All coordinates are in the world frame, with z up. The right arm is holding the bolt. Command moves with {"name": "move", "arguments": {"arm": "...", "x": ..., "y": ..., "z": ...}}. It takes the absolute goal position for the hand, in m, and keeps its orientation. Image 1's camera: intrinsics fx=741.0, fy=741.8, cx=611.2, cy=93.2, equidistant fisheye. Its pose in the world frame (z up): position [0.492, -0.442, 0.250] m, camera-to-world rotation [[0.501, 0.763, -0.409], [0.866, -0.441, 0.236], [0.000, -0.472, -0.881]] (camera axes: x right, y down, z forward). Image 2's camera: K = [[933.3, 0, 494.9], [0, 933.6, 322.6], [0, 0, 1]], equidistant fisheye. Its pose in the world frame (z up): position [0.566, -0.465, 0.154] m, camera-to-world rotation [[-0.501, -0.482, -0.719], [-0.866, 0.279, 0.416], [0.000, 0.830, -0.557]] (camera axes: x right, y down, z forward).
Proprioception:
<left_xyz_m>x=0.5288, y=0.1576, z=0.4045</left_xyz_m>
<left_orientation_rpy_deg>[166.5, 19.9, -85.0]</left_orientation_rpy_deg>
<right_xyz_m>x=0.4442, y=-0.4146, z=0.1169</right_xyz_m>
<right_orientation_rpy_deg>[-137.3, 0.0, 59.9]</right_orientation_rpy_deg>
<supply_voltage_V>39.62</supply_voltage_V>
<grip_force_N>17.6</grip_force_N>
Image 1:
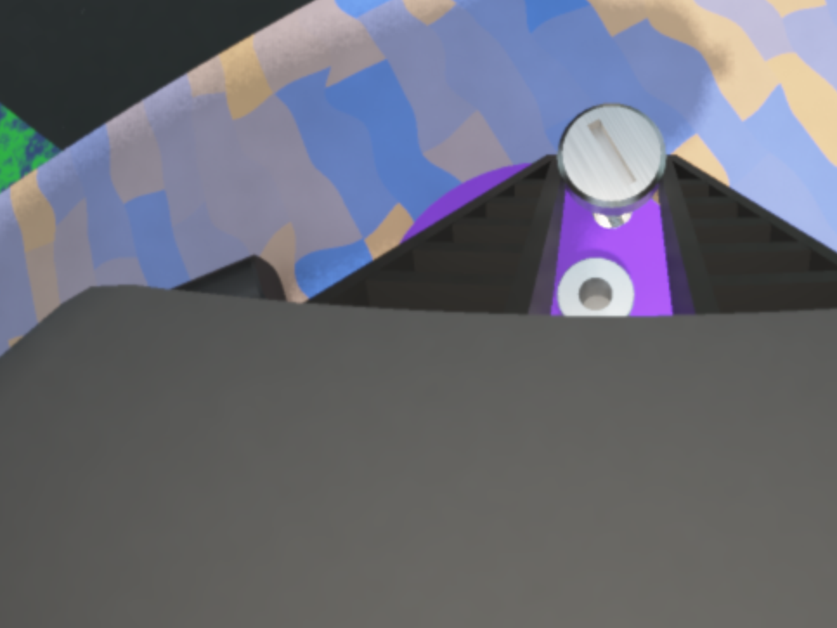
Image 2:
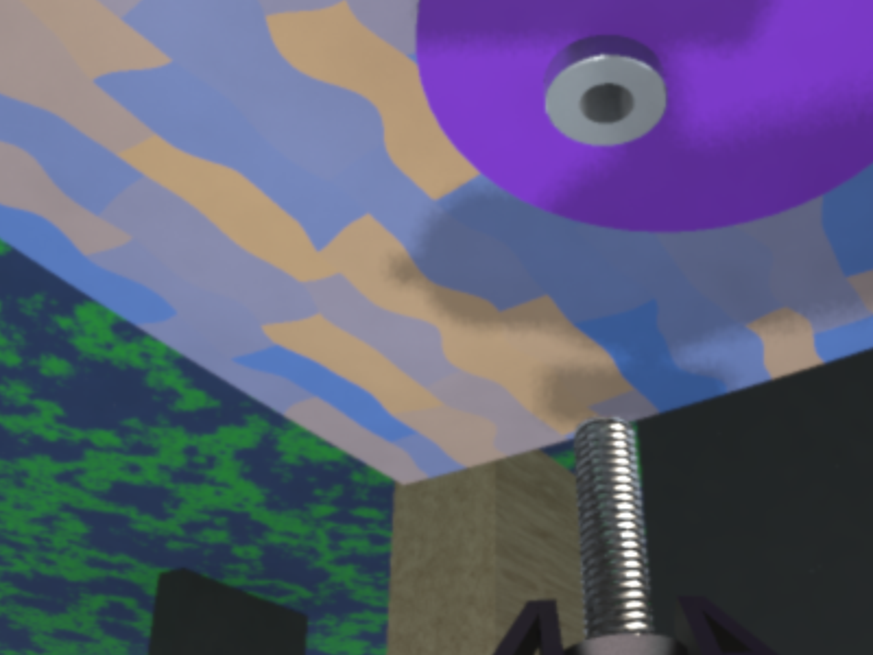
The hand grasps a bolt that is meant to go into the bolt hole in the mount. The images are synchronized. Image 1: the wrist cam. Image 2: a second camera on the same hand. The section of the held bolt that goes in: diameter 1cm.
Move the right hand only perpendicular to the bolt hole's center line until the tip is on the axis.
{"name": "move", "arguments": {"arm": "right", "x": 0.4456, "y": -0.4215, "z": 0.1169}}

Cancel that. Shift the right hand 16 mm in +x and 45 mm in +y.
{"name": "move", "arguments": {"arm": "right", "x": 0.4602, "y": -0.3696, "z": 0.1169}}

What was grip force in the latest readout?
17.6 N
